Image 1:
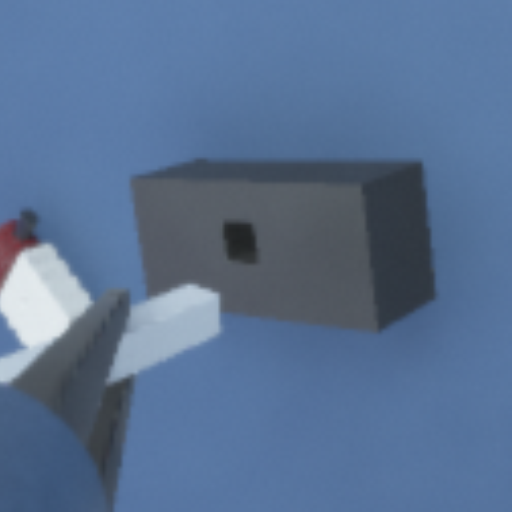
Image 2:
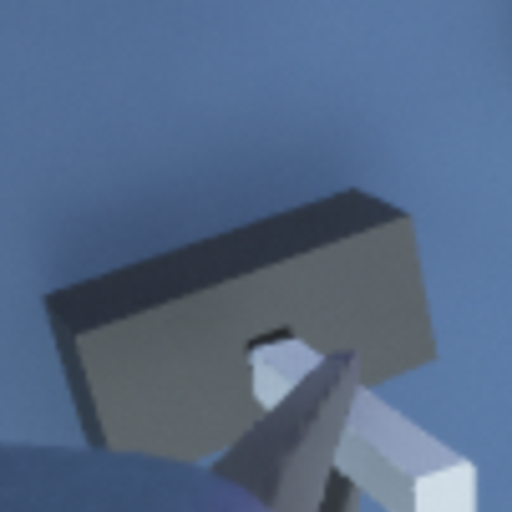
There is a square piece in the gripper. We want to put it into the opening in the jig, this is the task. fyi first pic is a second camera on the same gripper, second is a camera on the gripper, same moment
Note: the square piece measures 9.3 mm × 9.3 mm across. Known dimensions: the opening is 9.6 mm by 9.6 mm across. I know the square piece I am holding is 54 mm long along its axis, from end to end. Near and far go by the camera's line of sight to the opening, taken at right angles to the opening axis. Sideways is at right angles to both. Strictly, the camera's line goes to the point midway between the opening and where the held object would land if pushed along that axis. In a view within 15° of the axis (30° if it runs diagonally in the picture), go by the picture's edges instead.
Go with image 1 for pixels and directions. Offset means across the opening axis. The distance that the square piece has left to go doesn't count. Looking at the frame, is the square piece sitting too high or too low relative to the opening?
Too low

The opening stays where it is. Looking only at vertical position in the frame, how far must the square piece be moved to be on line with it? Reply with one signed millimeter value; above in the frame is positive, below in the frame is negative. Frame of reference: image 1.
+10.3 mm

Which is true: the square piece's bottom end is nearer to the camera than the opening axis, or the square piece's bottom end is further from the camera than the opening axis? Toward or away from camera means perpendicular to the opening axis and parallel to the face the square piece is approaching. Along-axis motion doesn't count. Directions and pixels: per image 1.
Nearer

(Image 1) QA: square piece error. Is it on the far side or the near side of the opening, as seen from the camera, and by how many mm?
Near side, 3.7 mm

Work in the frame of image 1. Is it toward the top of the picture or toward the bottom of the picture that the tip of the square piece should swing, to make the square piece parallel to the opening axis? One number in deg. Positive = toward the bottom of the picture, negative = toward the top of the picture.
0

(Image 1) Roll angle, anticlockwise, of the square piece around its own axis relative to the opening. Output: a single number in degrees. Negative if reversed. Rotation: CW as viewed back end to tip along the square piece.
-9

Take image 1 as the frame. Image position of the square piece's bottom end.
[203, 309]

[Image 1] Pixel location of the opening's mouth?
[239, 243]

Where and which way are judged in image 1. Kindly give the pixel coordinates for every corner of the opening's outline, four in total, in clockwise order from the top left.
[221, 221], [252, 223], [258, 265], [226, 262]

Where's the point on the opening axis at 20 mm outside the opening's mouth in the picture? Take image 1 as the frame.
[177, 266]

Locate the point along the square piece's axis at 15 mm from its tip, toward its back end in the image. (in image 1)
[152, 331]

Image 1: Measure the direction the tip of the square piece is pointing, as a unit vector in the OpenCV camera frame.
[0.56, -0.15, 0.82]

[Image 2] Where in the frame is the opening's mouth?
[274, 356]

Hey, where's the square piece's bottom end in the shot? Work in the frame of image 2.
[278, 368]

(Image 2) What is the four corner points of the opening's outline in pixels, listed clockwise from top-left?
[245, 342], [291, 324], [301, 369], [257, 387]

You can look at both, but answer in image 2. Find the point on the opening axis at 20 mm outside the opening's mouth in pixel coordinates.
[321, 393]

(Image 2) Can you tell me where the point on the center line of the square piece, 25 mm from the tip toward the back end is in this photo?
[345, 423]

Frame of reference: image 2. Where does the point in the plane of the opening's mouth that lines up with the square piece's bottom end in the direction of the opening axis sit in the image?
[230, 329]

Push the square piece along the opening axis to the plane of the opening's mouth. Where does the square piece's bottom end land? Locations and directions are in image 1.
[268, 280]
